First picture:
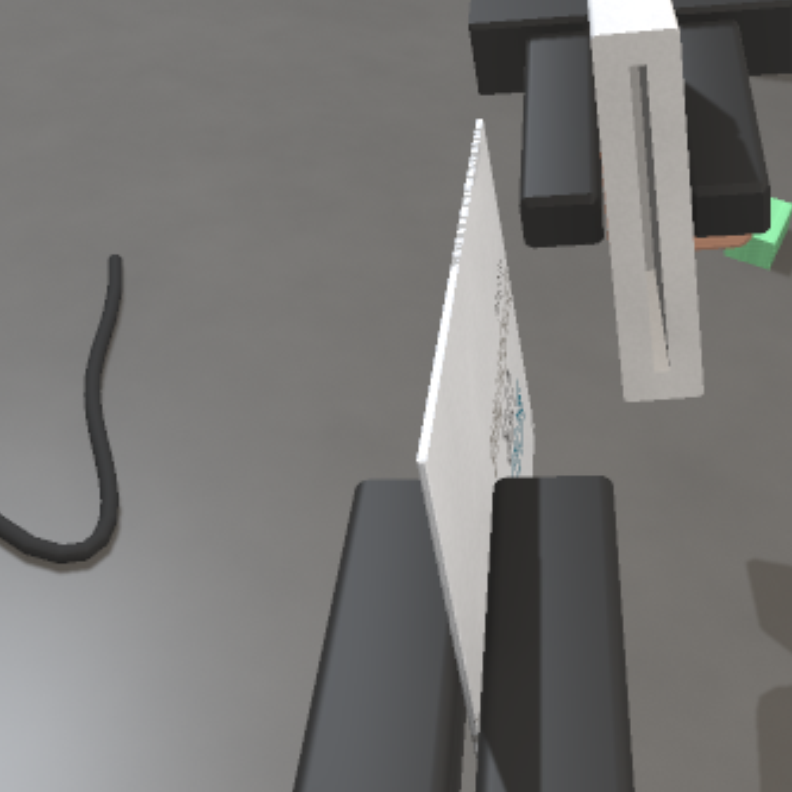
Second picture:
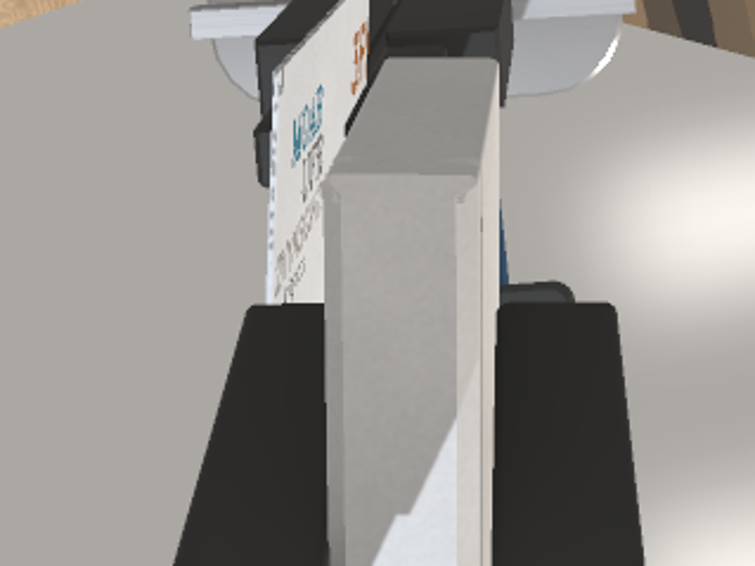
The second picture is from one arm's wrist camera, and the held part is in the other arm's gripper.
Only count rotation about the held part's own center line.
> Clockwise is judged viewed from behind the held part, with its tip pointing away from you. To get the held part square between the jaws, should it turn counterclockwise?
No
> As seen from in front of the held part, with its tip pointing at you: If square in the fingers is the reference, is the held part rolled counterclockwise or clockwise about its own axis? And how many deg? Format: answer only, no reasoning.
6.4° clockwise
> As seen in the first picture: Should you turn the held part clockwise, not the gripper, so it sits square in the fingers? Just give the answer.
Yes
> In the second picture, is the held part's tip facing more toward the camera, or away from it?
Toward
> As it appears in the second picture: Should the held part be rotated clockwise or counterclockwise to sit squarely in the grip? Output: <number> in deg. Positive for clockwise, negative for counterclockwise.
-6.4
